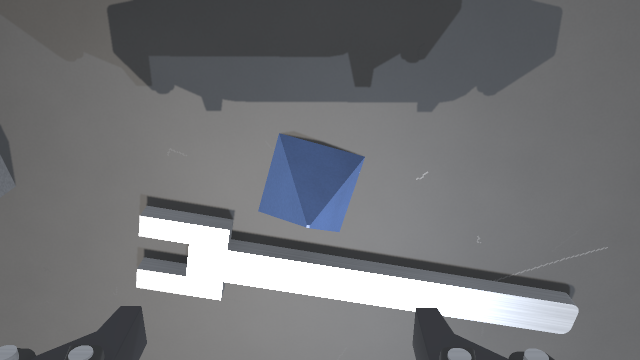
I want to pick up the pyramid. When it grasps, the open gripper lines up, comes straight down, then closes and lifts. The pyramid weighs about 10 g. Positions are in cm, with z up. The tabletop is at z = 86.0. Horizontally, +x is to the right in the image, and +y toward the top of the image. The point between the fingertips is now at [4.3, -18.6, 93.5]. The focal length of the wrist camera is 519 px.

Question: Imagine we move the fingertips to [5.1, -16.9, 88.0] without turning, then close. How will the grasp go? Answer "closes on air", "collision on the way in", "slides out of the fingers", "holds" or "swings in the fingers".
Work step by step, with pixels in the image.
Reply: Open fingertips: [214, 174] and [412, 175]
Their height above the table: 2.0 cm
Way in: clear.
The fingers overlap it by 0.2 cm from their tips.
They meet a corner or a slope.
That's too steep for friction to hold.
Answer: slides out of the fingers

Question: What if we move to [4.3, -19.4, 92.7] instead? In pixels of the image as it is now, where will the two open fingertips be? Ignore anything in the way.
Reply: [158, 328] and [405, 330]
